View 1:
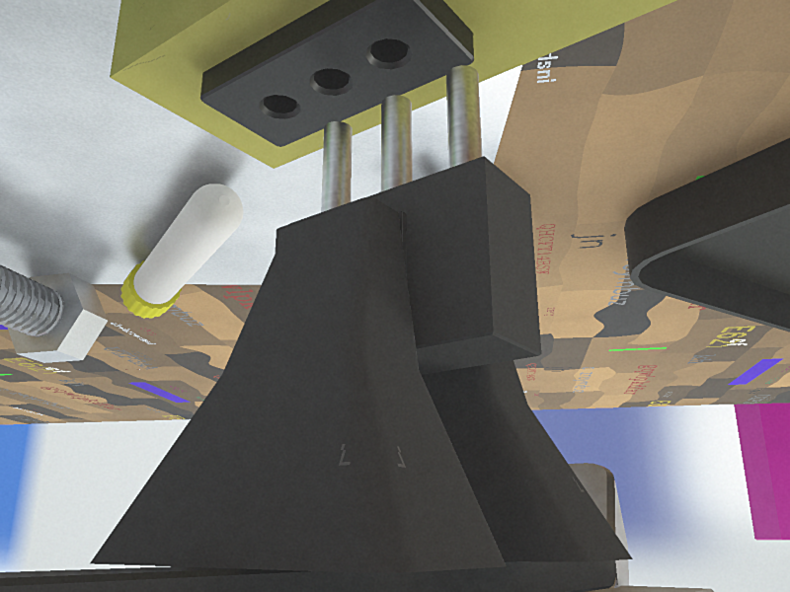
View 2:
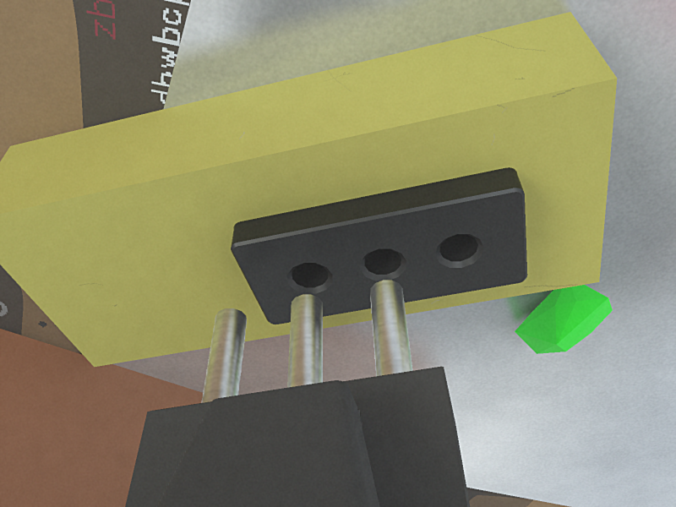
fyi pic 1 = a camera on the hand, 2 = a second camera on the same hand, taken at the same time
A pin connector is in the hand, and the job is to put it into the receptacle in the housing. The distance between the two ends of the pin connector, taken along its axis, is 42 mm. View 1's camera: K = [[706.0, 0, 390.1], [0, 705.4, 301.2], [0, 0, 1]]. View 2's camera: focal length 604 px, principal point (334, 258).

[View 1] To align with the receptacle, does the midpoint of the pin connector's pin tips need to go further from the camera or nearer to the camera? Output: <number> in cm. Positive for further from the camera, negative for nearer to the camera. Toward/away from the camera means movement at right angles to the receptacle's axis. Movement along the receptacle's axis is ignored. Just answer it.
0.55
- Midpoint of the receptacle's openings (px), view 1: (331, 82)
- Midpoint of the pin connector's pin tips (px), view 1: (396, 104)
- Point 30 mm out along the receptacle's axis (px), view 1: (326, 247)
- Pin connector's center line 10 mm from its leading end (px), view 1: (396, 160)
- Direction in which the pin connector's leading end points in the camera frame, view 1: [0.00, -0.95, 0.32]
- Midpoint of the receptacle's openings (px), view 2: (383, 265)
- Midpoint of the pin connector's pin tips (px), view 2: (307, 304)
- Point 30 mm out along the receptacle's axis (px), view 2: (400, 439)
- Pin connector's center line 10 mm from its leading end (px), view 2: (305, 360)
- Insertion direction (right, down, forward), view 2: [-0.01, -0.70, 0.71]
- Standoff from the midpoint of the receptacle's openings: 0.76 cm
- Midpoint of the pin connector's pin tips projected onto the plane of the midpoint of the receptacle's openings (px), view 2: (308, 268)
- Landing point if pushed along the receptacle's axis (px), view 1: (396, 63)
